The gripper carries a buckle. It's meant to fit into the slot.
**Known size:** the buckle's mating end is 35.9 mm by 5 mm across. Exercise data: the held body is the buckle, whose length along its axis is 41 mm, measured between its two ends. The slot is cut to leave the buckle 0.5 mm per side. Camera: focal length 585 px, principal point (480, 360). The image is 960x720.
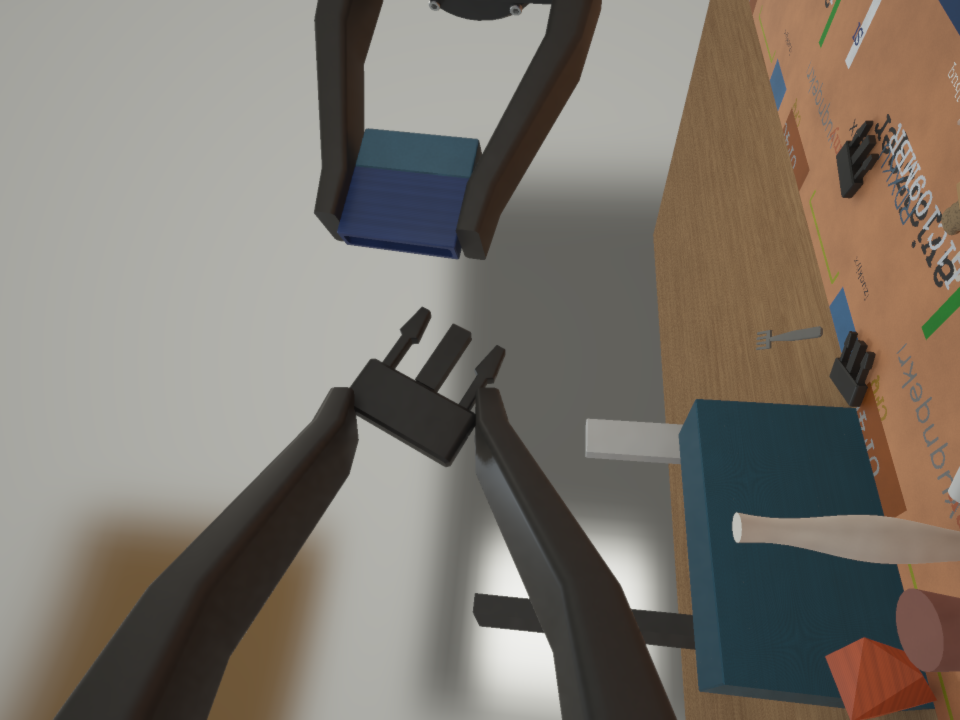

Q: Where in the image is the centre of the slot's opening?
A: (398, 246)
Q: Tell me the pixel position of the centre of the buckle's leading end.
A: (463, 330)
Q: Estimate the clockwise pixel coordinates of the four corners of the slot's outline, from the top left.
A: (342, 235), (450, 249), (453, 257), (349, 243)
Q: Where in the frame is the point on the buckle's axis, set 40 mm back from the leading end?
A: (395, 431)
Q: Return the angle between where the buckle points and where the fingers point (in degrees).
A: 48°
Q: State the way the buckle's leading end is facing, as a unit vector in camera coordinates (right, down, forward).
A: [0.51, -0.79, 0.35]
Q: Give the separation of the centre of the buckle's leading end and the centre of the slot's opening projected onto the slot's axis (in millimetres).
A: 22.2 mm
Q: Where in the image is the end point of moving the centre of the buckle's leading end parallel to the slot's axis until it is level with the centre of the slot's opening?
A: (476, 269)
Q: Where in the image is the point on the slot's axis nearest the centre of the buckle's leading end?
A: (382, 309)
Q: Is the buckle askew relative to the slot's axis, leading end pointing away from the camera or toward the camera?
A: Away
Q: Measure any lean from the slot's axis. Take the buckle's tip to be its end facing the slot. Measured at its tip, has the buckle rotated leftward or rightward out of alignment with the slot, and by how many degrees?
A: Rightward, 21°
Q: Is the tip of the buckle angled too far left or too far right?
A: Too far right
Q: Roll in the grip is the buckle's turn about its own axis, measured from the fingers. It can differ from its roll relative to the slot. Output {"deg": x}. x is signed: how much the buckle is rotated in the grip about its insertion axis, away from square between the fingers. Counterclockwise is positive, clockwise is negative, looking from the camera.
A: {"deg": 4}
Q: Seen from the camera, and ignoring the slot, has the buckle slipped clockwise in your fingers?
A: No
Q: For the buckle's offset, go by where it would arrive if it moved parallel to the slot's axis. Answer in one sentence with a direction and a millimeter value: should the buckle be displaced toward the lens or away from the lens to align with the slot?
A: It should be displaced 2.8 mm toward the lens.
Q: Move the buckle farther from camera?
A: No
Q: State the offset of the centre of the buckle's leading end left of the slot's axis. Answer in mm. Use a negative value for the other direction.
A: -27.1
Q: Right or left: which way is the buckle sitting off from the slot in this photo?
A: right
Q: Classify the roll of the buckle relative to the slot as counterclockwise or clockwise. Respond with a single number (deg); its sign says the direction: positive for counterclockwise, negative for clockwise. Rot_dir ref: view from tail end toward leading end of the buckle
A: -2
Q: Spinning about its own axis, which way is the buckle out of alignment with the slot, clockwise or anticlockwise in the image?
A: It's out clockwise.
